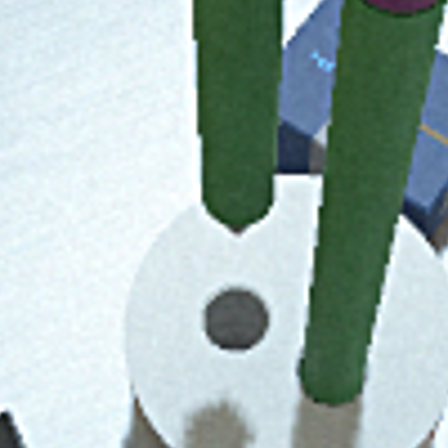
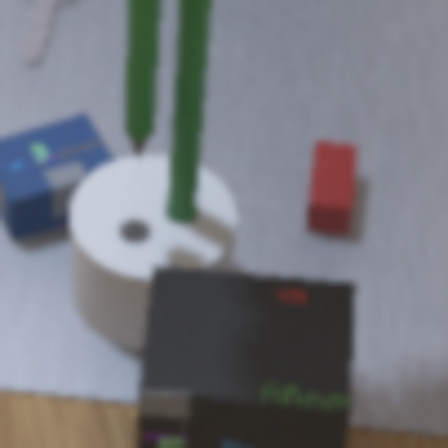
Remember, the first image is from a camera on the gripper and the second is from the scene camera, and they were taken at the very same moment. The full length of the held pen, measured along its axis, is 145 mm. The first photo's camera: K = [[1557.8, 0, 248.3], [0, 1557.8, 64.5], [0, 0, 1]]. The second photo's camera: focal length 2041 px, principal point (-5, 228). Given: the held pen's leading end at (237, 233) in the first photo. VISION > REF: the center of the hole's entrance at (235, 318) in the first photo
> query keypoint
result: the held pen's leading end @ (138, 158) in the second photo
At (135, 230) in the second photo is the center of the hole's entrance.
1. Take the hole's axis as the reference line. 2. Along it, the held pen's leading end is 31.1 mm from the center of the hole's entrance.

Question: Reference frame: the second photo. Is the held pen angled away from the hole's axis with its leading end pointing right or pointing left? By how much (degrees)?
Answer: 0°
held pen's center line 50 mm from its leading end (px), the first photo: (238, 34)
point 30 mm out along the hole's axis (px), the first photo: (235, 237)
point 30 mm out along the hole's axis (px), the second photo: (137, 161)
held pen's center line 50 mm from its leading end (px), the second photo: (143, 30)
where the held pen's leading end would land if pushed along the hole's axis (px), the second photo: (135, 230)
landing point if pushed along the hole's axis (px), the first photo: (237, 318)
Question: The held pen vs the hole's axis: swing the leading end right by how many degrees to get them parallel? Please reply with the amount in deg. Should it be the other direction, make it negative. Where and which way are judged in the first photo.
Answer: 0
